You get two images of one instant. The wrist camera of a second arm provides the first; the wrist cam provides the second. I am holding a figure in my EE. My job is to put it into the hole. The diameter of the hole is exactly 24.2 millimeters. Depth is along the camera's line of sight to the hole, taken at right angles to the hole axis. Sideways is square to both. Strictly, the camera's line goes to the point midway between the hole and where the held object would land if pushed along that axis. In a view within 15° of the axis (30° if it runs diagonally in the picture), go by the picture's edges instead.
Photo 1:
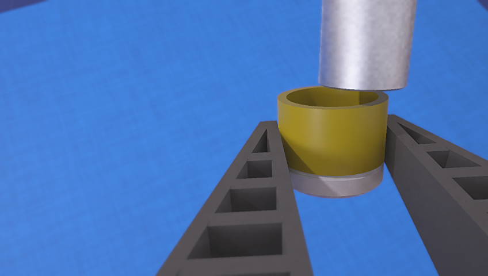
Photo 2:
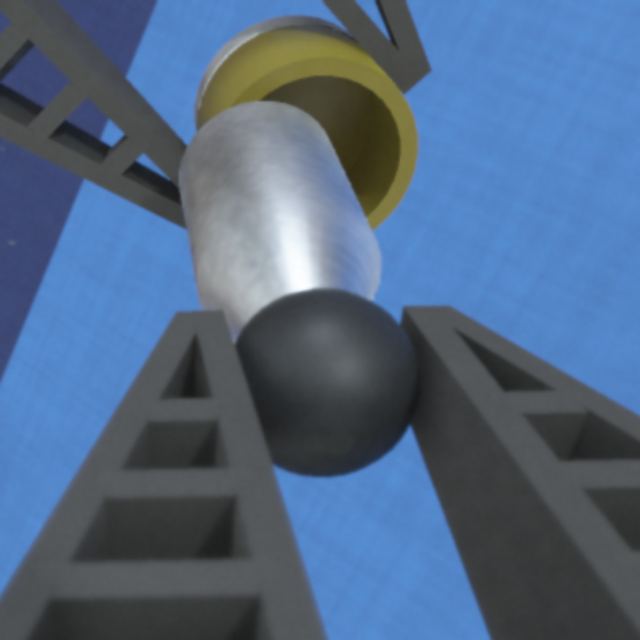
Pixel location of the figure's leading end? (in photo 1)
(361, 85)
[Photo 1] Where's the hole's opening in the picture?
(331, 95)
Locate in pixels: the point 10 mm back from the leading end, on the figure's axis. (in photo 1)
(364, 44)
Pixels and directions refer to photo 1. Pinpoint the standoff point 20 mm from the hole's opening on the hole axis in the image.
(332, 18)
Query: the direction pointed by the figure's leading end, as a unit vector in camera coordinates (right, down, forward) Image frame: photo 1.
[0.01, 0.96, 0.28]
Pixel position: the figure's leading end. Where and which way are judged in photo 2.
(256, 174)
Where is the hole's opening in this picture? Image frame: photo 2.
(313, 161)
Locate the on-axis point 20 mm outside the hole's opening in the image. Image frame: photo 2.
(343, 220)
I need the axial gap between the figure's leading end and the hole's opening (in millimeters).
3.6
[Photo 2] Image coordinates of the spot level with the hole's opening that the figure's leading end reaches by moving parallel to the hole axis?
(252, 164)
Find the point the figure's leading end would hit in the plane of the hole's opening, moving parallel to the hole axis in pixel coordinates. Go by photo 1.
(360, 99)
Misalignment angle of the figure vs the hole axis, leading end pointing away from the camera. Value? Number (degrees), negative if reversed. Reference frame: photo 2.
-3
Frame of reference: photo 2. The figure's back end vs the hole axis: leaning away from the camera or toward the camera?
Away
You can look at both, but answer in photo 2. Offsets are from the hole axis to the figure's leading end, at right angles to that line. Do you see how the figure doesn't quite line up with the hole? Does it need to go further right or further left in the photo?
It needs to go further right.
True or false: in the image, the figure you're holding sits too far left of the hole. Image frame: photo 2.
True
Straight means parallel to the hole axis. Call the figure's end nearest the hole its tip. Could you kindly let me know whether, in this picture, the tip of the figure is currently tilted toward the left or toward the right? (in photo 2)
The tip is tilted toward the right.
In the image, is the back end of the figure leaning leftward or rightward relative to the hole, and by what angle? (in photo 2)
Leftward, 2°
